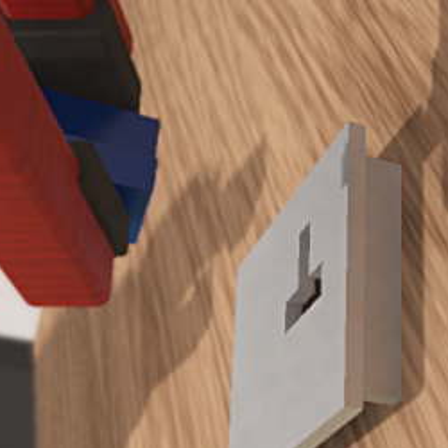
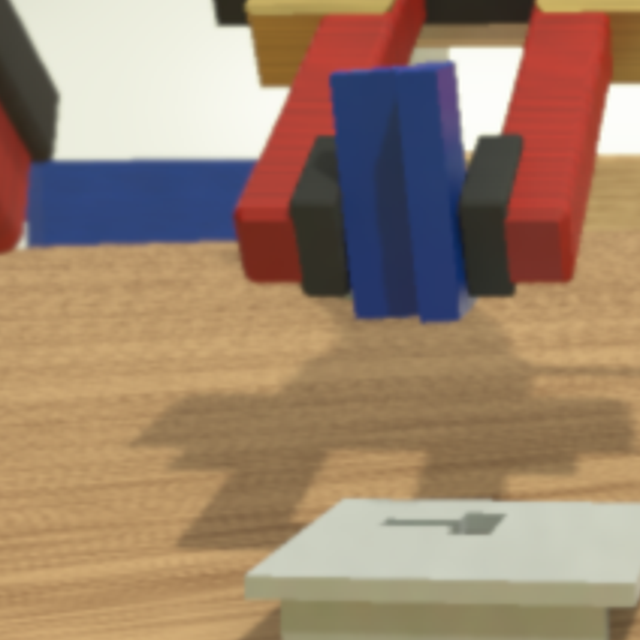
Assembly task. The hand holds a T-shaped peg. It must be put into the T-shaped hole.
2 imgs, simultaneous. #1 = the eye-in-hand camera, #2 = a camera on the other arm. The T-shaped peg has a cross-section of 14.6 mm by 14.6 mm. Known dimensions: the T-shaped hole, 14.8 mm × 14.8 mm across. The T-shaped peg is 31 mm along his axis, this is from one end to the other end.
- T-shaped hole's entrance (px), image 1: (303, 270)
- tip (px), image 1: (151, 173)
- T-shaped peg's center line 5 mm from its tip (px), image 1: (114, 163)
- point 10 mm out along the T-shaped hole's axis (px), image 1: (239, 256)
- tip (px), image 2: (414, 315)
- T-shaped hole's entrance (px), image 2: (440, 523)
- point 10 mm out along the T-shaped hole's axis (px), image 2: (439, 444)
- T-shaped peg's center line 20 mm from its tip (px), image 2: (398, 159)
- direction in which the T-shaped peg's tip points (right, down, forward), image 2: [0.08, 0.97, 0.25]
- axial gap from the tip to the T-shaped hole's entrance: 25.6 mm
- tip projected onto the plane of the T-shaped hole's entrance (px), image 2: (417, 510)
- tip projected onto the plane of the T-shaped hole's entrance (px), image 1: (326, 216)
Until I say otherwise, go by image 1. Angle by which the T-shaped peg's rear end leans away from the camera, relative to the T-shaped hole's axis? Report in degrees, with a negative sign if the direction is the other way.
6
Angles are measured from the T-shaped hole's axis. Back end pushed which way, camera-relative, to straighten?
Toward the camera.
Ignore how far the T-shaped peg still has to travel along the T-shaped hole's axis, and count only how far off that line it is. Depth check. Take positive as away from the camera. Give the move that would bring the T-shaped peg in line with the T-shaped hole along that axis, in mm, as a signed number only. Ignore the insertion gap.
+5.1
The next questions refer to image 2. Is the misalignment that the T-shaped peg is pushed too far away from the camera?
Yes
